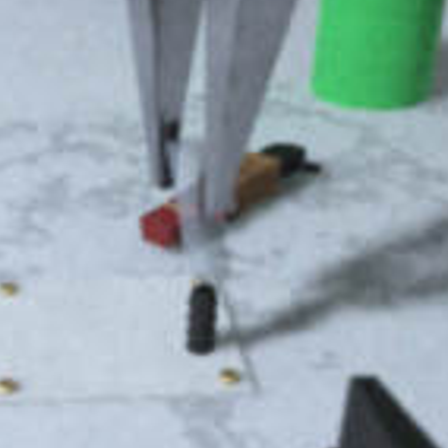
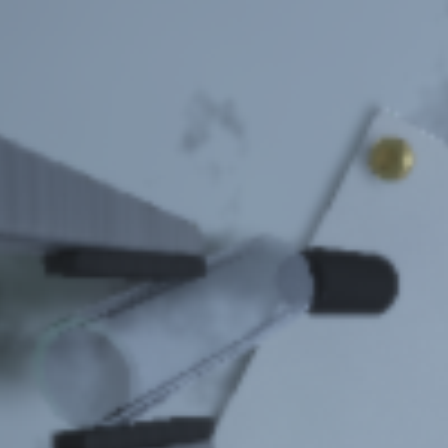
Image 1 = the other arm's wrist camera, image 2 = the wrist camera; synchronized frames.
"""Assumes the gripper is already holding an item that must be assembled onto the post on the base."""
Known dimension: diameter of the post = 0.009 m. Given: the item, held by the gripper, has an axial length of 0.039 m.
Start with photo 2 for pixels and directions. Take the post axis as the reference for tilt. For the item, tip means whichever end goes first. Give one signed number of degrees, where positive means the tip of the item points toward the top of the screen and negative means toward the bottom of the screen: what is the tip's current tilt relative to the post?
15
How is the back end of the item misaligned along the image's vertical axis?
Tilted down
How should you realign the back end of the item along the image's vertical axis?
Tilt it up
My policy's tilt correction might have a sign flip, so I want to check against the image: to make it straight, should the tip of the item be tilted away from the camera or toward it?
The tip should be tilted toward the camera.
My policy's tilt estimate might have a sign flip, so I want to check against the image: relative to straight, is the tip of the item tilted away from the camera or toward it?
The tip is tilted away from the camera.
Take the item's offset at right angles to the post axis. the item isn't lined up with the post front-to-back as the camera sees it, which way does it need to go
forward, toward the camera
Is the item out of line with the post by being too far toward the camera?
No
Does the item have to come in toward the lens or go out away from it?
in
